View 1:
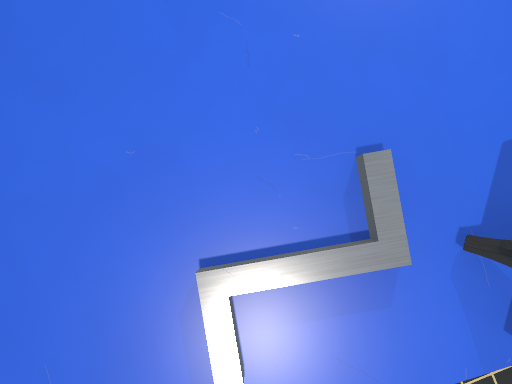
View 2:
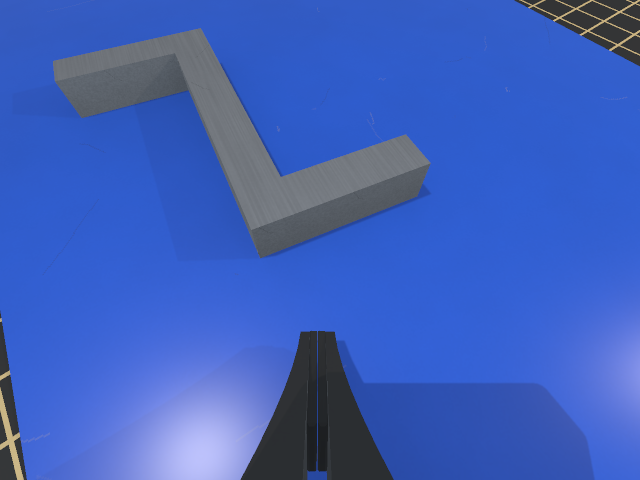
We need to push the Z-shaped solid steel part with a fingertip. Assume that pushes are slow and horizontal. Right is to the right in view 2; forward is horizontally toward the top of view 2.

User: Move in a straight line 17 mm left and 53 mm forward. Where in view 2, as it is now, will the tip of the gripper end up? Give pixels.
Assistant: (270, 196)

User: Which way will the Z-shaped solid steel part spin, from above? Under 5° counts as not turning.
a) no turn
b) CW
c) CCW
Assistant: a
